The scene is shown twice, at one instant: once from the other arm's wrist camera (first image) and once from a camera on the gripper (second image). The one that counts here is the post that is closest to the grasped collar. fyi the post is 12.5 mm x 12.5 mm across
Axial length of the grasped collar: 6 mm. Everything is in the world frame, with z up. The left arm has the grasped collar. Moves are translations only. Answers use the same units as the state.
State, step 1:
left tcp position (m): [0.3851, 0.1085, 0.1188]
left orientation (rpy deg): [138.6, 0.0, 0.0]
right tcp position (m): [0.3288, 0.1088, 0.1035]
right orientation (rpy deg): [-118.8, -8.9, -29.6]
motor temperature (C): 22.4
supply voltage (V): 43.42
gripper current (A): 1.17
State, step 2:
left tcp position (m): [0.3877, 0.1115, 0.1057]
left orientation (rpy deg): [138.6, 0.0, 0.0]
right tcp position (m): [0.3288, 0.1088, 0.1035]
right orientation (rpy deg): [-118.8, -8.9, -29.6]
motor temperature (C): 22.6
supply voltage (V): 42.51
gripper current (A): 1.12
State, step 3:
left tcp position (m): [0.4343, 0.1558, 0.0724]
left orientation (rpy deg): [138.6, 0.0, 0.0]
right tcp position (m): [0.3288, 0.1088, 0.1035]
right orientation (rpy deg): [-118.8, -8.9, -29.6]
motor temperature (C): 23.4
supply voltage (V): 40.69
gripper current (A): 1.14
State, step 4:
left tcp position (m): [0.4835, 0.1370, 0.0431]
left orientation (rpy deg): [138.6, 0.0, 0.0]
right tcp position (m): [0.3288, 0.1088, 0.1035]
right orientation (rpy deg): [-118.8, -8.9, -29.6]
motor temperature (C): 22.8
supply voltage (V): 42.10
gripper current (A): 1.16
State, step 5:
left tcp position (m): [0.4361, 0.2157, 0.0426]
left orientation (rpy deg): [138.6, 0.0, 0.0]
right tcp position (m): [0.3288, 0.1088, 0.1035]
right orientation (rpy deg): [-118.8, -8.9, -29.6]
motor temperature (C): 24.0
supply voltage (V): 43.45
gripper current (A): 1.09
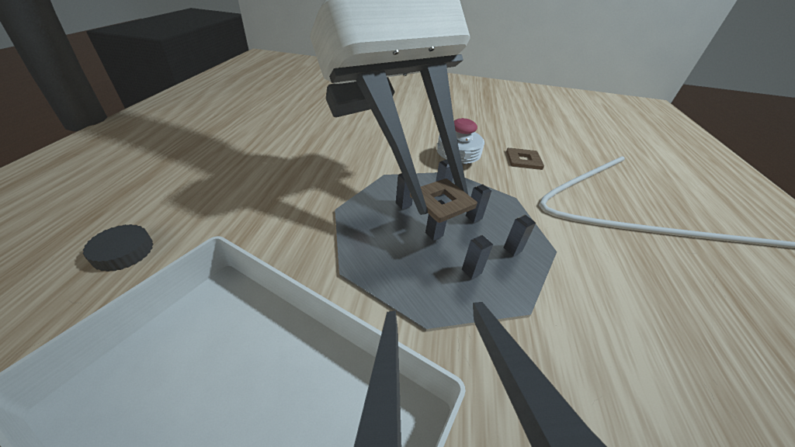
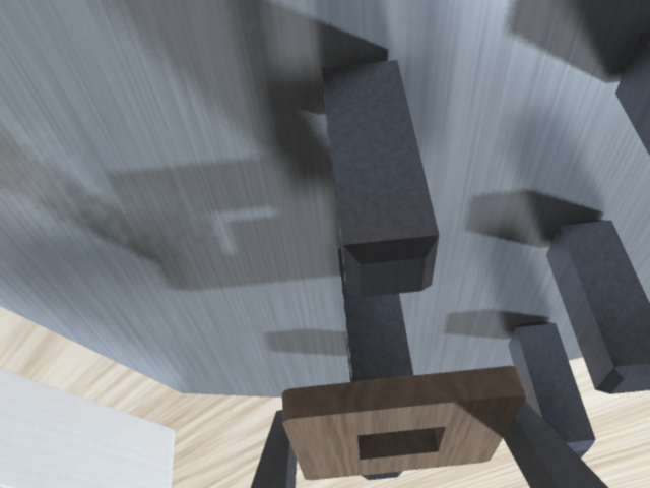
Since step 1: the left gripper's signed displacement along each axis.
[0.0510, 0.1072, -0.0762]
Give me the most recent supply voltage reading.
43.45 V
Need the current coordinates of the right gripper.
[0.3288, 0.1088, 0.1035]
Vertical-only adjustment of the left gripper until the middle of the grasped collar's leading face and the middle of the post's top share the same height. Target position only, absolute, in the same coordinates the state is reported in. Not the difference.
[0.4361, 0.2157, 0.0412]
